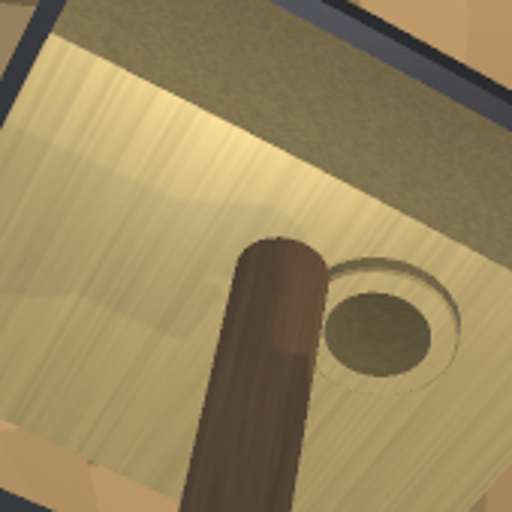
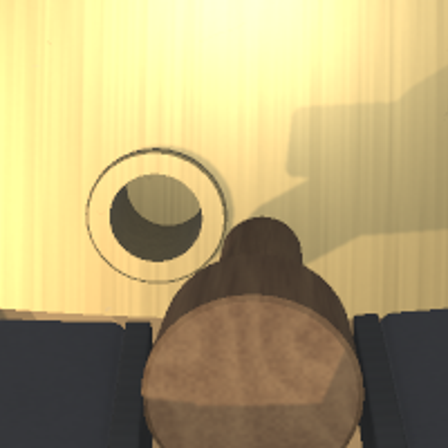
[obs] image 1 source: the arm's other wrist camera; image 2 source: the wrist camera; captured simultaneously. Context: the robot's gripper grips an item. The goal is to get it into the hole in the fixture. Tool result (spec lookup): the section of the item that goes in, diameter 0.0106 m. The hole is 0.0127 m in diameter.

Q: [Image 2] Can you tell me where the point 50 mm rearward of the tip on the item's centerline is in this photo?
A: (255, 351)
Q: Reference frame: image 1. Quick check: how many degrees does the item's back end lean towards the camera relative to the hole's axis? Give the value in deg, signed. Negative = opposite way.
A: -2
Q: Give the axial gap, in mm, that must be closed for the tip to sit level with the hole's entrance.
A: 3 mm
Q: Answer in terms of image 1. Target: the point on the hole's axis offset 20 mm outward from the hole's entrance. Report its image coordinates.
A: (360, 449)
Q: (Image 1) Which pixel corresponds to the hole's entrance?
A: (377, 335)
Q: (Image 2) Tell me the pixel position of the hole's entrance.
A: (155, 218)
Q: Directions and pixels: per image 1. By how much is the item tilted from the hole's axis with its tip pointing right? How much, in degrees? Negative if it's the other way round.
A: -1
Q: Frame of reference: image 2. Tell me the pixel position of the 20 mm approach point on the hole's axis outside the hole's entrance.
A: (144, 248)
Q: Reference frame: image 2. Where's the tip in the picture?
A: (261, 254)
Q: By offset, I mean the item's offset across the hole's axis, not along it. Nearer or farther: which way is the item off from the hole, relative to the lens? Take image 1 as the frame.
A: Nearer
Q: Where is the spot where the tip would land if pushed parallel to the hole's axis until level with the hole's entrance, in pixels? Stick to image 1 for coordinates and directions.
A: (286, 256)
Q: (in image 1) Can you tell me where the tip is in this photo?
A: (282, 274)
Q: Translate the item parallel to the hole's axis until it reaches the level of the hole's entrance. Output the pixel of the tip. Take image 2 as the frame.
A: (261, 248)
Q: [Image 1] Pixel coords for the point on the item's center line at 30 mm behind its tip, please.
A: (244, 462)
